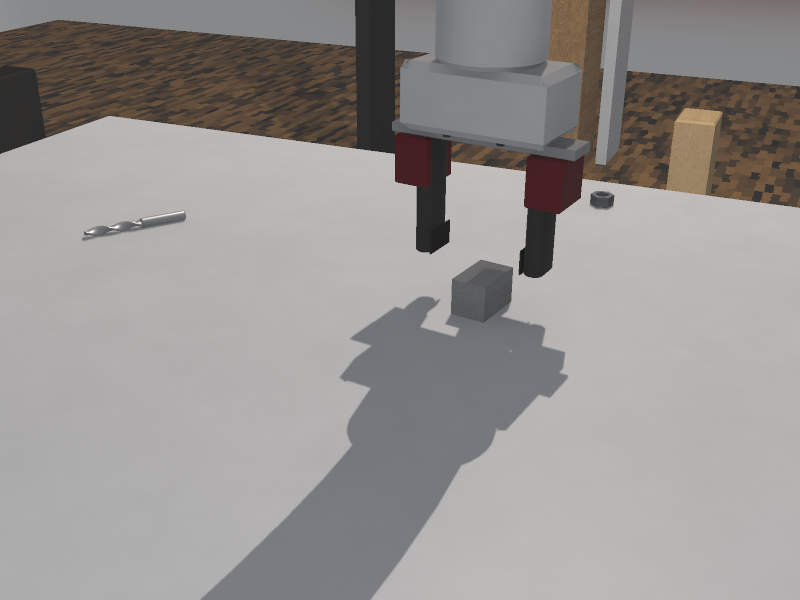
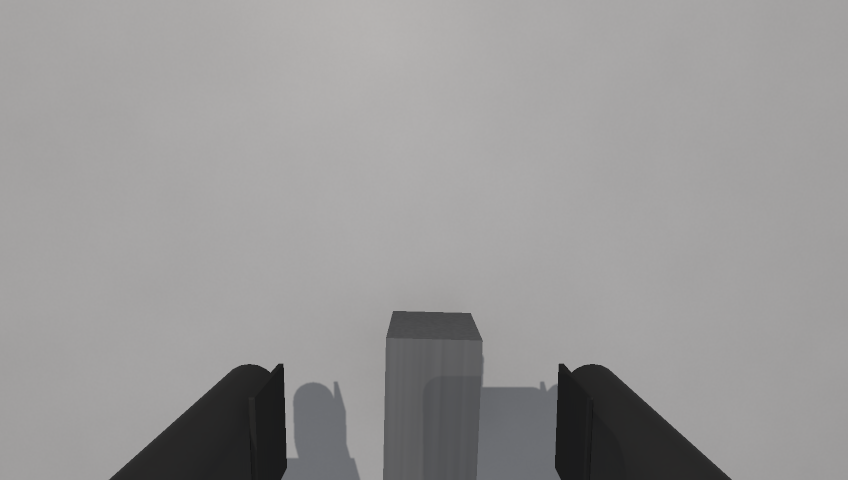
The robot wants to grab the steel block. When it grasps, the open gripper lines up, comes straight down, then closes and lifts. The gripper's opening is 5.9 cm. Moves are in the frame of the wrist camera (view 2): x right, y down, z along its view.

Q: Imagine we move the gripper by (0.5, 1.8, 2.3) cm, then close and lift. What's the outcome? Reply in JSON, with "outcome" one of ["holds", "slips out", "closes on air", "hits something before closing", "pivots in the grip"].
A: {"outcome": "holds"}

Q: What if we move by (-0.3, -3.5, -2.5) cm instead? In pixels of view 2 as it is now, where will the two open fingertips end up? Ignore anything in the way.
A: (210, 258) and (589, 259)

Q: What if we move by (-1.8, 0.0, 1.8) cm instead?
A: (240, 386) and (466, 386)

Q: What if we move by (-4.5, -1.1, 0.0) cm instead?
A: (79, 366) and (351, 366)

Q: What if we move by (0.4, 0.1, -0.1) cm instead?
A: (302, 424) and (574, 424)
